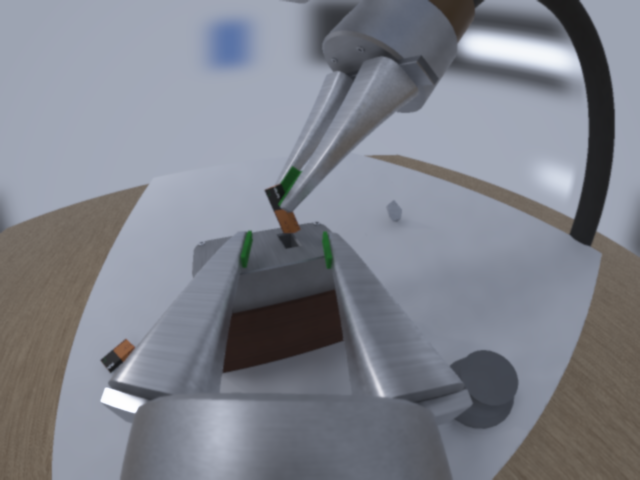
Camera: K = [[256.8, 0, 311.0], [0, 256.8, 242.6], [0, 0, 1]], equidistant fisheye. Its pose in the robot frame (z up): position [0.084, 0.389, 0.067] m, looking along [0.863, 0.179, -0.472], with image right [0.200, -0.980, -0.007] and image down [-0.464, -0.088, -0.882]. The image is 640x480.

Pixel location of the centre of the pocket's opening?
(288, 239)
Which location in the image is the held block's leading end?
(291, 231)
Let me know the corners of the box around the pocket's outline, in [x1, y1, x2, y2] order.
[278, 232, 299, 247]
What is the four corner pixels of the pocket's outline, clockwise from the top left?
(278, 234), (290, 232), (299, 245), (286, 247)
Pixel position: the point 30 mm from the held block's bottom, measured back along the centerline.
(272, 187)
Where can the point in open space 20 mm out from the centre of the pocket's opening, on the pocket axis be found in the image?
(287, 209)
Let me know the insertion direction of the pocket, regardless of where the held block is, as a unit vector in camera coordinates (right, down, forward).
[0.01, 0.88, 0.47]
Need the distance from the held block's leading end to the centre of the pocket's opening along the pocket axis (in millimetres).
3.2 mm
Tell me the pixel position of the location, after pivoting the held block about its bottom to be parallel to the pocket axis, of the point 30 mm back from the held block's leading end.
(289, 185)
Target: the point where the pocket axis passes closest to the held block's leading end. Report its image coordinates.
(288, 235)
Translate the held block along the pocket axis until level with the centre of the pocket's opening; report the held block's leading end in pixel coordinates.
(291, 235)
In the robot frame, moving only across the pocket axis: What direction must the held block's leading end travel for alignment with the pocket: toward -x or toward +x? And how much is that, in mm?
-x, 5.6 mm
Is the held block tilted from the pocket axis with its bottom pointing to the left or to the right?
right
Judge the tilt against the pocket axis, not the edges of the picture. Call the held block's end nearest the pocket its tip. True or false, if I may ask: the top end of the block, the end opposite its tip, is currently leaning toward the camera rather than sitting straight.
False
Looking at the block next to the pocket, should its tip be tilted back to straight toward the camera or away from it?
Its tip should be tilted back away from the camera.
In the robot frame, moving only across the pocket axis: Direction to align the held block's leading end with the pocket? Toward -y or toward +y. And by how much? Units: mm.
+y, 0.7 mm
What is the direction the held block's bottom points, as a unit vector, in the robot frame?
[-0.08, -0.39, -0.92]
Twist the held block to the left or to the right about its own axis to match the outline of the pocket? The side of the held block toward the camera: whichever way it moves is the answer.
left
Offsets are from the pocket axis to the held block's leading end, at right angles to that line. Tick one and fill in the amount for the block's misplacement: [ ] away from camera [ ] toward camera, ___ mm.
Away from camera, 5.1 mm
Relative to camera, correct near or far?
Near
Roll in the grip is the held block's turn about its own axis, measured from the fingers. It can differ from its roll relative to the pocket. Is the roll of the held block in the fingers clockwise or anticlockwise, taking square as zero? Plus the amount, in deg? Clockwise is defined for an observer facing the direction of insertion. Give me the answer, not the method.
anticlockwise, 21.4 degrees
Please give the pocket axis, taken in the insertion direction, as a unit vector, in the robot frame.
[0.00, 0.00, -1.00]
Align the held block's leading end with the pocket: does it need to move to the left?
yes
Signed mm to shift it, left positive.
2.3 mm
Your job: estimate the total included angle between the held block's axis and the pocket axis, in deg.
23.5 degrees
